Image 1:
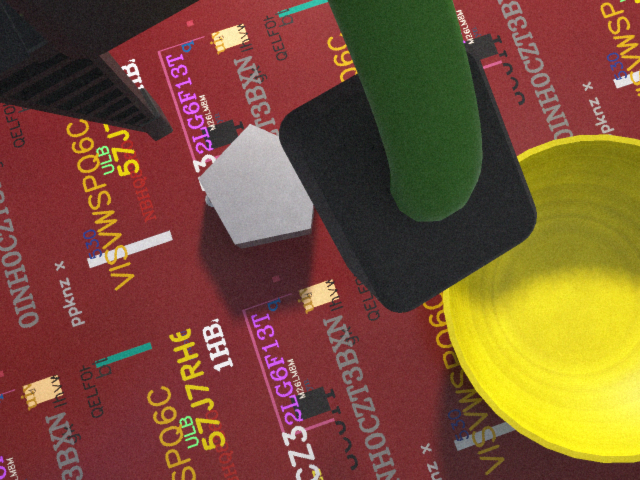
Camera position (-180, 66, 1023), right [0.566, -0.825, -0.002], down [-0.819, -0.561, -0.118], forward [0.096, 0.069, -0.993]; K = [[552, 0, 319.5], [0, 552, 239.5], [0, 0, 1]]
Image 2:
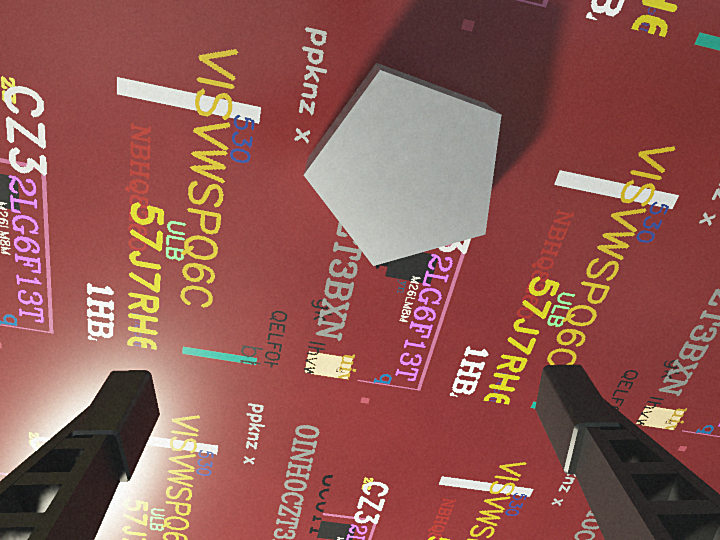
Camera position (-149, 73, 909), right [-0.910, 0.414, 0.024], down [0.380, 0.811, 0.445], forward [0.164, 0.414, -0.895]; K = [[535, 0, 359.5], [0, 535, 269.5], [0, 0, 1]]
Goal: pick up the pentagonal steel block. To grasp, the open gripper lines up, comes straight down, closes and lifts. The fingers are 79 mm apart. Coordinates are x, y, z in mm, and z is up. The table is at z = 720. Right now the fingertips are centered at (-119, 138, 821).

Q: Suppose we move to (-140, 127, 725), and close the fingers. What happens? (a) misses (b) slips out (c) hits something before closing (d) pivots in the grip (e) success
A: e
